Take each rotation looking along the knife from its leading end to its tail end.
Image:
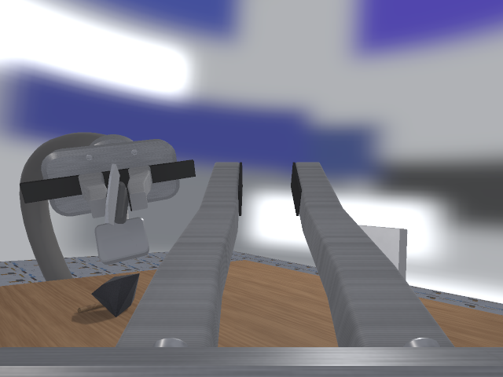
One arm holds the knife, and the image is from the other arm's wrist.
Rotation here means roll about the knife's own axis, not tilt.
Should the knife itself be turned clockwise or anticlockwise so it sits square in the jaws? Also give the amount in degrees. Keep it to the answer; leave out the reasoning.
Anticlockwise, 16°
